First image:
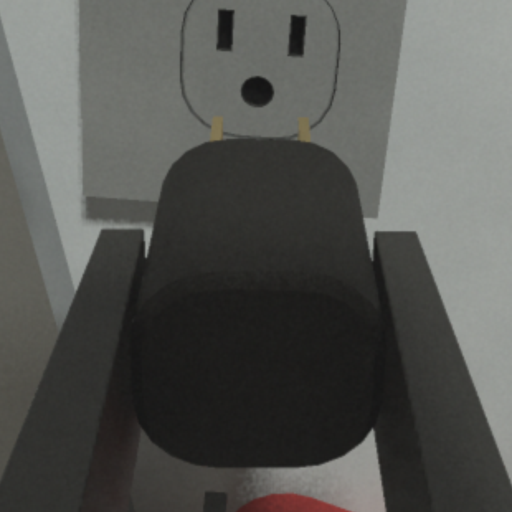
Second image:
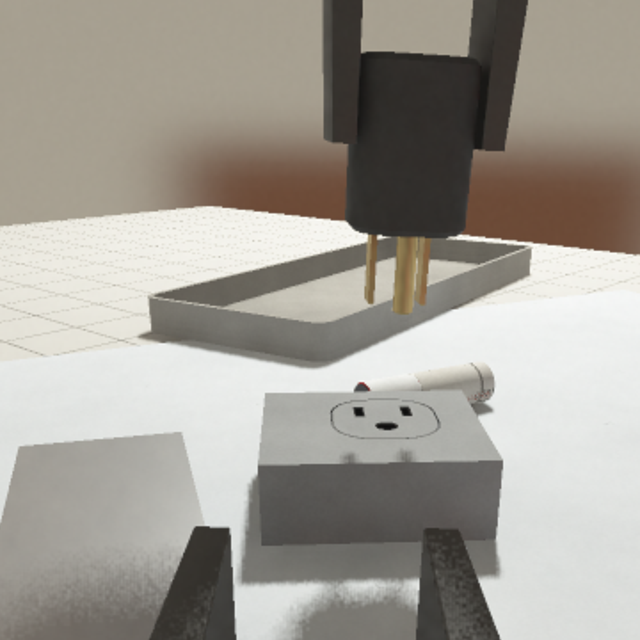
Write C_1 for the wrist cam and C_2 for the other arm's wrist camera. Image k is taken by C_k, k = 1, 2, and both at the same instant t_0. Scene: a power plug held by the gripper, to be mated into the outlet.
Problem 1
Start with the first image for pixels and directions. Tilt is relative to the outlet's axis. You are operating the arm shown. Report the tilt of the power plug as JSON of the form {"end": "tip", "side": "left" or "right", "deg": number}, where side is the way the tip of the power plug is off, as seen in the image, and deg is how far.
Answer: {"end": "tip", "side": "left", "deg": 2}
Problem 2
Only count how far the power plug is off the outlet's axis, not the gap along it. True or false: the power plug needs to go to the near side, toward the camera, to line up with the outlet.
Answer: True
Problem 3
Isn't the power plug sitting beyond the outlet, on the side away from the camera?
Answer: Yes
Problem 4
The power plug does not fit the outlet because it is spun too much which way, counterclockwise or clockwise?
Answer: counterclockwise
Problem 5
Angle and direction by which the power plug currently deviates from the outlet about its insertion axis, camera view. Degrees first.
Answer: 3° counterclockwise
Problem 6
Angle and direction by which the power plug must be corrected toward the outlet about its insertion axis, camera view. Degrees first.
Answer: 3° clockwise
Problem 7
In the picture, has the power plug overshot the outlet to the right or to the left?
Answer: It has overshot to the right.
